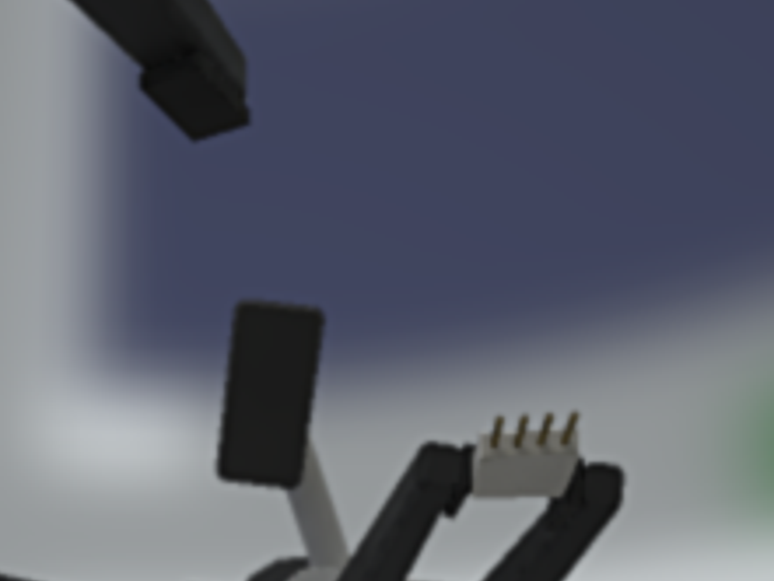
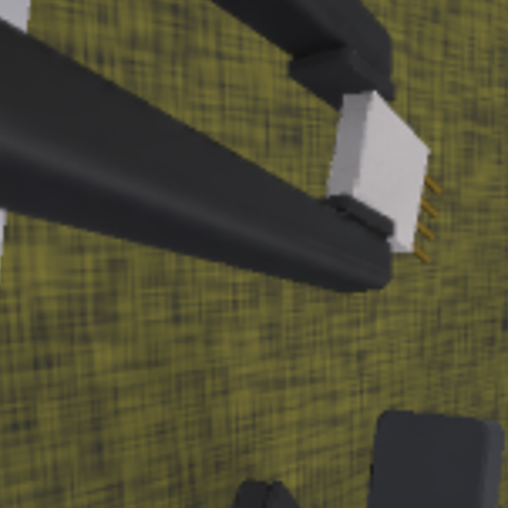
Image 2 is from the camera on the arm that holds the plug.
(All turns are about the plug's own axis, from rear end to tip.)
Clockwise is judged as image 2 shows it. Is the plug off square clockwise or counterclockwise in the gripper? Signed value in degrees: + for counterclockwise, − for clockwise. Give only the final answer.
-7
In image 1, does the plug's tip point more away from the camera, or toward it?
toward
